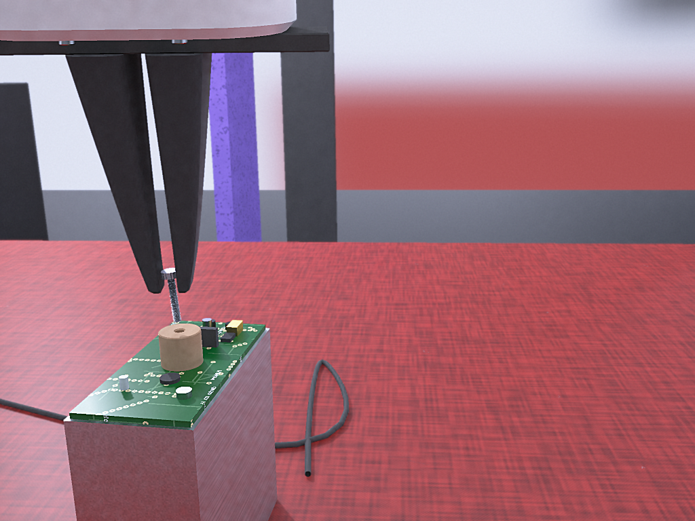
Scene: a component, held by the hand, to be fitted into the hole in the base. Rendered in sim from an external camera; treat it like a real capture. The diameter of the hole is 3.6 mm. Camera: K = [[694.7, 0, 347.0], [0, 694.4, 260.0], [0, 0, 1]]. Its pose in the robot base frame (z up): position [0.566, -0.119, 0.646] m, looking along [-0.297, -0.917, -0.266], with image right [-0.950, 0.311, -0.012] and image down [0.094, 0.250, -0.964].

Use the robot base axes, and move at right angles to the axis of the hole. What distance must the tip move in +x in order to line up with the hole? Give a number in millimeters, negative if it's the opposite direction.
-0.5
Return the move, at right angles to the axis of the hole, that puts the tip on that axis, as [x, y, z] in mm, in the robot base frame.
[-0.5, 0.1, 0.0]
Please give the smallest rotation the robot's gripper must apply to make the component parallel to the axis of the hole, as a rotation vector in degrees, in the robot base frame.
[-1, -4, 0]
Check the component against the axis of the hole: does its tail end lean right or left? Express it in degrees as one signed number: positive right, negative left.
-4
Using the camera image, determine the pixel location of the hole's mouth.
(179, 330)
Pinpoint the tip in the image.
(177, 321)
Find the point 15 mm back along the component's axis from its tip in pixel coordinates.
(171, 285)
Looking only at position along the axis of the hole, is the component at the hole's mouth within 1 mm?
no
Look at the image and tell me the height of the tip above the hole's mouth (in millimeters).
3.9
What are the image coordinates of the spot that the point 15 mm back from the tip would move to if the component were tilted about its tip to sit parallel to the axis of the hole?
(174, 285)
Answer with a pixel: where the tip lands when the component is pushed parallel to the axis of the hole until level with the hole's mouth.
(178, 330)
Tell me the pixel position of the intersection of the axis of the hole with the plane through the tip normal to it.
(178, 321)
